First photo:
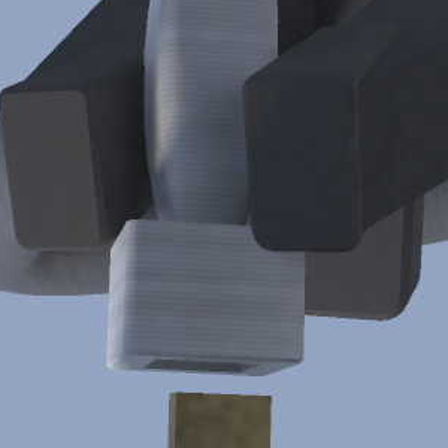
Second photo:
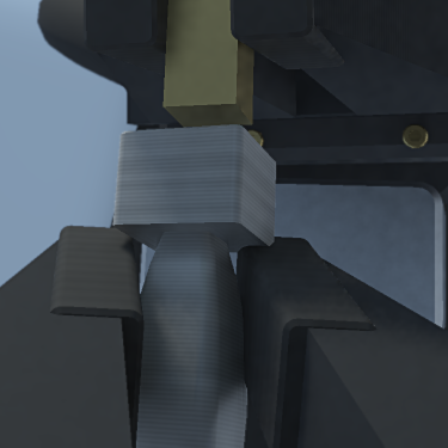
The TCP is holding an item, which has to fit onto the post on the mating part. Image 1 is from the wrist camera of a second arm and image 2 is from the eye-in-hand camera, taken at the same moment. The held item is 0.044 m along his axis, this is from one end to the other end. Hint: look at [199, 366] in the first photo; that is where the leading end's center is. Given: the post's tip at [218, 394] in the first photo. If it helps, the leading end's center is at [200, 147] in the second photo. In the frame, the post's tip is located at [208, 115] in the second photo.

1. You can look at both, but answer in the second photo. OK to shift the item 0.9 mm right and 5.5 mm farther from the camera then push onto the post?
No. That move goes the wrong way. Tilt the item's back end 3° farther from the camera, pivoting on its leading end. Twist it 4° clockwise, as seen from its back end. Shift the item 0.9 mm right and 5.5 mm closer to the camera. Then guide it straight on.
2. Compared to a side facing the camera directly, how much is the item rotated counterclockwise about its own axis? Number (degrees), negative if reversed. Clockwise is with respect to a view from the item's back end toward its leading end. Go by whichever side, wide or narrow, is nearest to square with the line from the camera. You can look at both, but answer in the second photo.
20
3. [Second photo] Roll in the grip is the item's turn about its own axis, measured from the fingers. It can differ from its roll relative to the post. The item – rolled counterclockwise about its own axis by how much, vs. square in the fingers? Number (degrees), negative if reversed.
27
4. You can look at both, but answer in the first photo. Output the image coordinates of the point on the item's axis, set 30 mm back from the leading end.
[208, 32]
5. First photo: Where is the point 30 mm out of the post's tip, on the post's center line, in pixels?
[227, 68]
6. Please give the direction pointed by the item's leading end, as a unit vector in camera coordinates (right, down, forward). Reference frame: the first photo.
[-0.04, 0.99, -0.14]
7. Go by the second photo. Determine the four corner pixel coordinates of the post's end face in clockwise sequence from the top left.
[163, 106], [236, 103], [252, 124], [183, 127]
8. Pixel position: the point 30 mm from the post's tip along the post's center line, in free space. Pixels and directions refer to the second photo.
[199, 391]
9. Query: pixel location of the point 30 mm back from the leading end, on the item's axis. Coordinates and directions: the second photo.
[186, 413]
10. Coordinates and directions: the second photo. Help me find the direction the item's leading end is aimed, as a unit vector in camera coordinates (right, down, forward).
[0.08, -0.93, 0.35]
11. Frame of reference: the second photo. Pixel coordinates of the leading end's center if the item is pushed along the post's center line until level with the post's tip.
[200, 128]
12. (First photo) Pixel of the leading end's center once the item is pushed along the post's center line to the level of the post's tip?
[198, 392]
